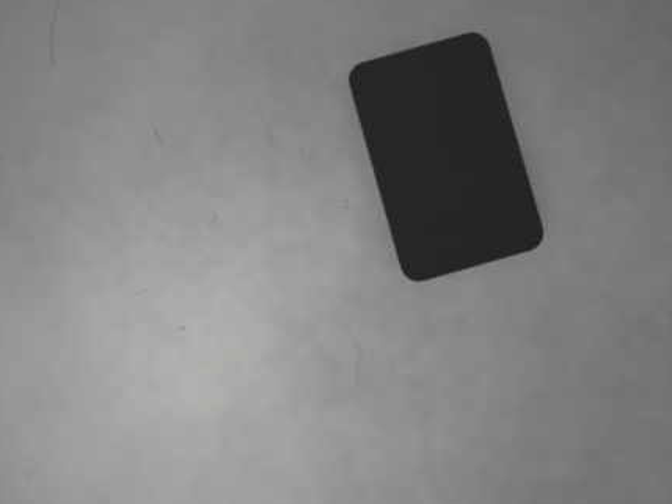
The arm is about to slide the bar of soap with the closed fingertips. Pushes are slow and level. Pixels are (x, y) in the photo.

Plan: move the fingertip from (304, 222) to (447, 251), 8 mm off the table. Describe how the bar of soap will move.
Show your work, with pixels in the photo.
In the photo, it goes mostly right.
The center of mass is at (443, 158).
The push's line passes below the center of mass.
Pushing right, below the center of mass, turns it counterclockwise.
Answer: It slides, and turns counterclockwise by about 35° (seen from above).
